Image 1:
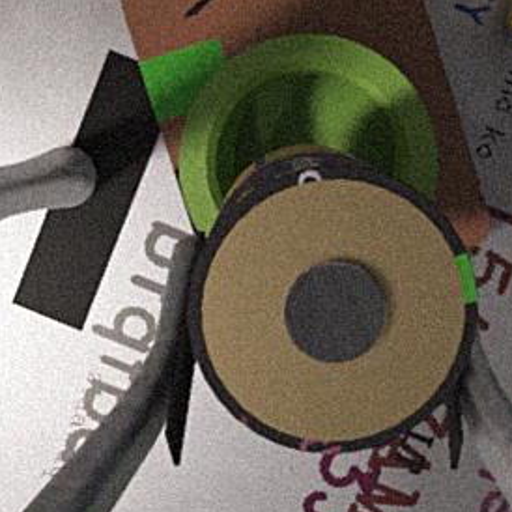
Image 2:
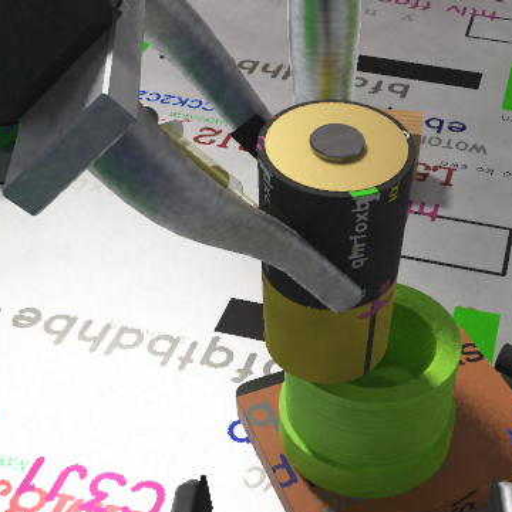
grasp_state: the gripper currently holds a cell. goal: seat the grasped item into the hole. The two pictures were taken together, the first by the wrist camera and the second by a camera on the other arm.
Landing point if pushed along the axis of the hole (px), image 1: [308, 232]
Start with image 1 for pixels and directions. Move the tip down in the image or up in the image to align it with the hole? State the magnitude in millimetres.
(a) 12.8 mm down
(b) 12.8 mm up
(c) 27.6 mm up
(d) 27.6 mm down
b
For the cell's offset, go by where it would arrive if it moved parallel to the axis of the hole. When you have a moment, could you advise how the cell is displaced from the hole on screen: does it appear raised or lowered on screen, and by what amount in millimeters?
Lowered, 12.8 mm
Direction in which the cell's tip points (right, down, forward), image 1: [-0.08, -0.03, 1.00]
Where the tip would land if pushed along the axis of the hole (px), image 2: [326, 340]
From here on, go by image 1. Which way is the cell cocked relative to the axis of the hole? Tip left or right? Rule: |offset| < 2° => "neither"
Left
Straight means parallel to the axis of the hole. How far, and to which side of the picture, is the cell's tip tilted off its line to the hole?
6° to the left
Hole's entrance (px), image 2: [372, 336]
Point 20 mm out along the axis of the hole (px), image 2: [377, 279]
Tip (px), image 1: [307, 233]
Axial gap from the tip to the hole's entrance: 1.6 mm
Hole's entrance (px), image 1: [307, 163]
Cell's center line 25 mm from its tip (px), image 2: [330, 269]
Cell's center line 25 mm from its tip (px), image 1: [316, 256]
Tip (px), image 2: [326, 335]
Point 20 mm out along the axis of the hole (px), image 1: [301, 172]
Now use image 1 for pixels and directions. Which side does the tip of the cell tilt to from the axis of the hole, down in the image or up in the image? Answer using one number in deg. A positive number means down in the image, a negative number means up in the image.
0
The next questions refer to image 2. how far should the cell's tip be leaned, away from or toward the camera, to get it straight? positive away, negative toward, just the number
-6°
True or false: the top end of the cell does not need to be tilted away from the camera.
False
